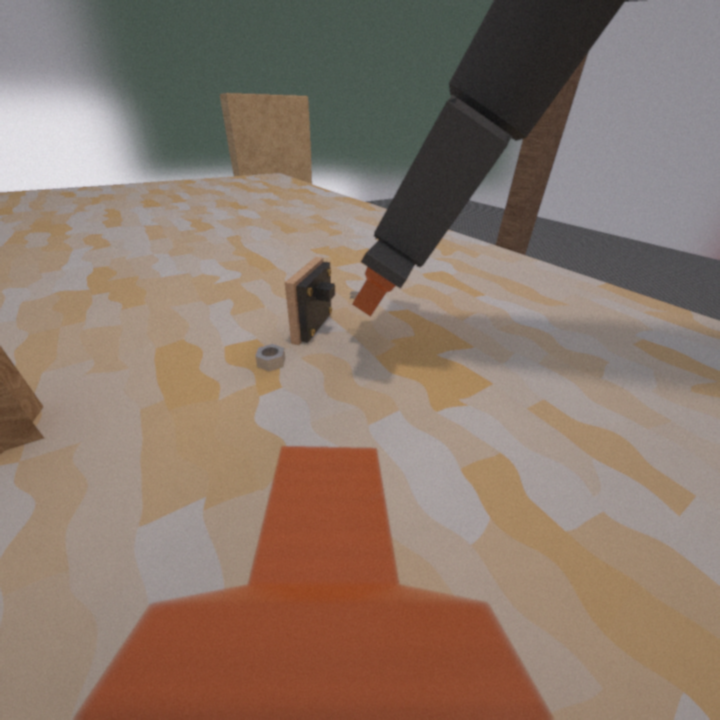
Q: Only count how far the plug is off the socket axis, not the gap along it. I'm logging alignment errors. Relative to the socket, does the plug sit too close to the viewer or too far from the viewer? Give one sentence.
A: It sits too far from the viewer.

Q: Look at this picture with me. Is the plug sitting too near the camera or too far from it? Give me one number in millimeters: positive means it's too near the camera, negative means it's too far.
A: -4.1 mm

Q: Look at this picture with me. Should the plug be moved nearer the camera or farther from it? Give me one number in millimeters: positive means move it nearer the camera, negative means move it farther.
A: +4.1 mm
